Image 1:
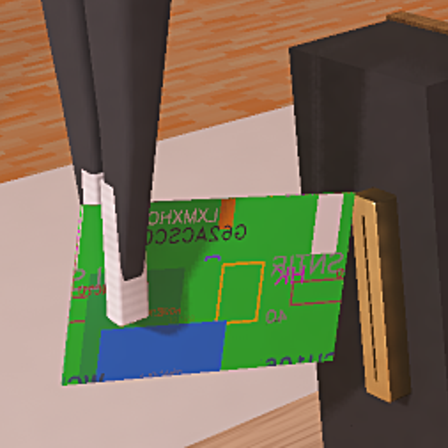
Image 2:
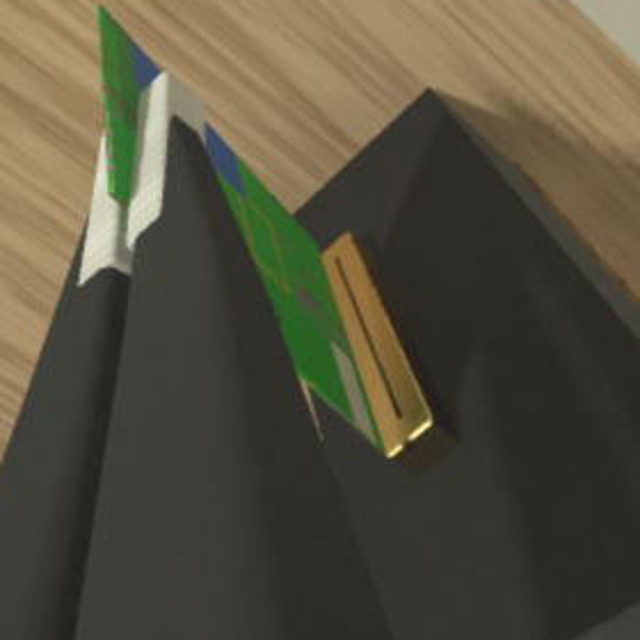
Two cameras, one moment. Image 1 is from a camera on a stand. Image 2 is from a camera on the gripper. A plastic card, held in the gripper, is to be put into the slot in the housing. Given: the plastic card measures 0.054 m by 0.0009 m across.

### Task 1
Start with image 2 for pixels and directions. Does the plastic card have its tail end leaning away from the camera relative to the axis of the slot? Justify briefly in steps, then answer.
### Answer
If it were straight, the plastic card would be seen about 54° from end-on
It's seen about 40° from end-on
Its tail end leans 54 - 40 = 14° towards the camera, so its tip points away from the camera
Final answer: No
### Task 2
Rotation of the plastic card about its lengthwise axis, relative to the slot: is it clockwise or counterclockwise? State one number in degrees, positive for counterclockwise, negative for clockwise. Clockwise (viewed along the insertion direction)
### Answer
-6
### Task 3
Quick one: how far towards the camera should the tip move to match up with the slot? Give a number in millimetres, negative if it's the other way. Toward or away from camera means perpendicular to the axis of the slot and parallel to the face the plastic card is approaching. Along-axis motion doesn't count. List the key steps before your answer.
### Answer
Image 2: tip at [346, 337], slot at [363, 327]
Image 1: tip at [343, 276], slot at [369, 299]
Let g be the gap along the axis, d the offset away from image 2's camera, and s the offset downward in image 2
s ≈ 4.1 mm
In image 2 it looks 1.7 mm out along the axis: 0.8 g + 0.6 d - 0.01 s = 1.7
In image 1 it looks -9.1 mm across the axis (down is positive): 1.0 d + 0.1 s = -9.1
Solving: g = 9.3 mm, d = -9.5 mm
Final answer: -9.5
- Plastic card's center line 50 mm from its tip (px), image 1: [190, 287]
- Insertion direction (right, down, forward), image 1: [0.76, -0.18, 0.63]
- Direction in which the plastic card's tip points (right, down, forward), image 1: [0.86, 0.03, 0.51]
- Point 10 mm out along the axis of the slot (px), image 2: [334, 303]
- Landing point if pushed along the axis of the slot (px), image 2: [375, 360]
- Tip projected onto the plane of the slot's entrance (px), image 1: [367, 267]
